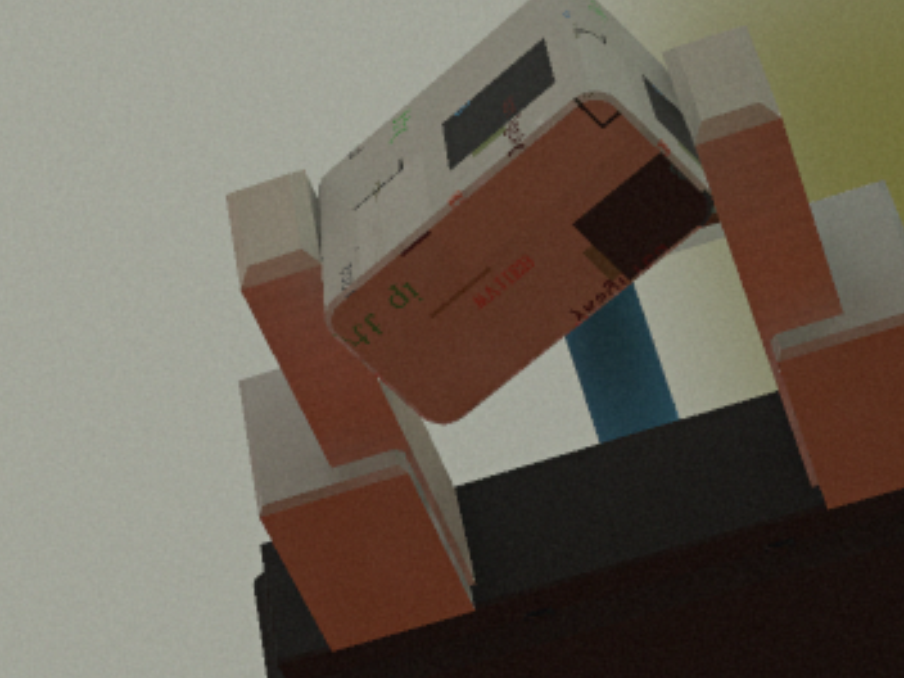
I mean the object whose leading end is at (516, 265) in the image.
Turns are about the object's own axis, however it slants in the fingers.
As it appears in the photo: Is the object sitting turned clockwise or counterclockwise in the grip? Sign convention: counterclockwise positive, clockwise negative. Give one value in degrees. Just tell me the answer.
24
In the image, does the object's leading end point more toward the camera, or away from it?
toward
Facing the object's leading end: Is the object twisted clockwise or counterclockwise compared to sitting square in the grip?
counterclockwise
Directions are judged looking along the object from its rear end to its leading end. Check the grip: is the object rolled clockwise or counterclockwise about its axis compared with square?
clockwise
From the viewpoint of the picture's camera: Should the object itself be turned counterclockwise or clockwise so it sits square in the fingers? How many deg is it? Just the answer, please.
24° clockwise
